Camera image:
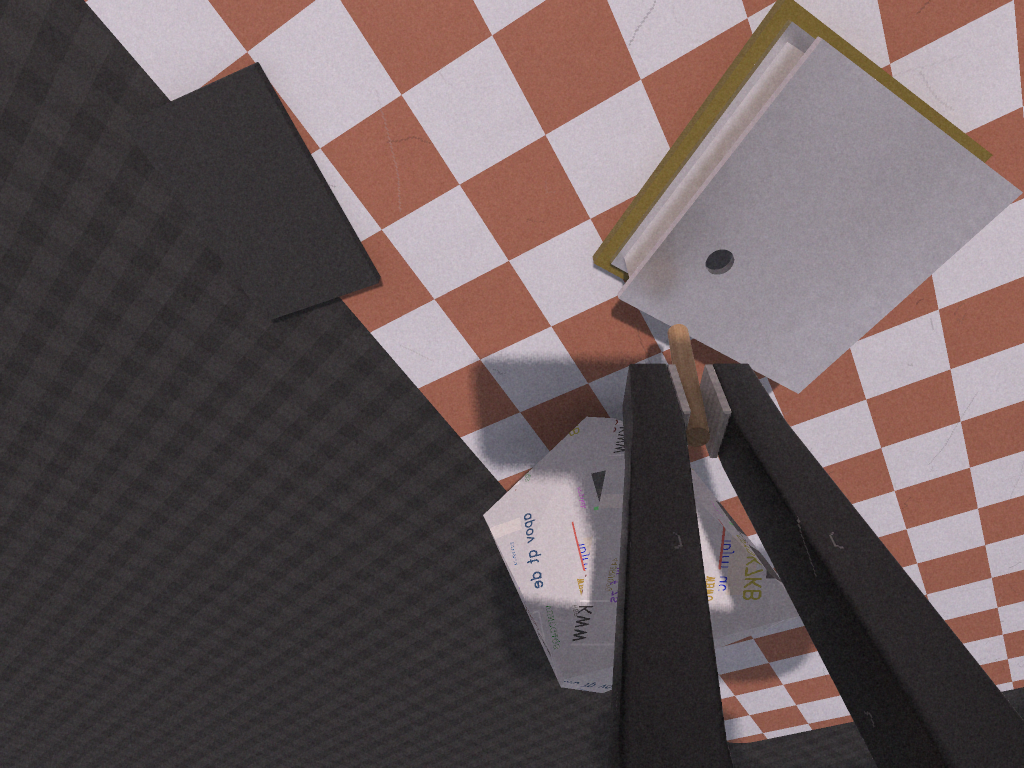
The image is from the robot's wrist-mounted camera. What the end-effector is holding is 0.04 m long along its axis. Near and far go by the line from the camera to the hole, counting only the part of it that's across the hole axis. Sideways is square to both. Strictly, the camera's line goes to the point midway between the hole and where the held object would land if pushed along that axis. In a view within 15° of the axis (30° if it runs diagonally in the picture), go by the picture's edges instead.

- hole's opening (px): [719, 262]
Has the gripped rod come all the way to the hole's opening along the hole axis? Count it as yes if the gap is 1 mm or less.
no
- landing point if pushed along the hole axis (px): [670, 309]
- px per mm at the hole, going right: 4.3
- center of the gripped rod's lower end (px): [677, 332]
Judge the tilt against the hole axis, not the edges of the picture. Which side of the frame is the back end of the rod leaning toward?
Left
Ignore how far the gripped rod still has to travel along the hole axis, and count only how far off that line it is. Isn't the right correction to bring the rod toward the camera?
Yes
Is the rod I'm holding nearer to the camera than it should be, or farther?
It's farther than it should be.
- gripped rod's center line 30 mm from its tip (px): [691, 406]
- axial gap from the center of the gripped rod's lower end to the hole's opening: 10.8 mm
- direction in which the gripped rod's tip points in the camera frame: [0.12, -0.58, 0.81]
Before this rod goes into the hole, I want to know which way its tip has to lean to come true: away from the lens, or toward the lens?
Toward the lens
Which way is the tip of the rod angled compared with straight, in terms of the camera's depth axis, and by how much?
Away from the camera, 5°
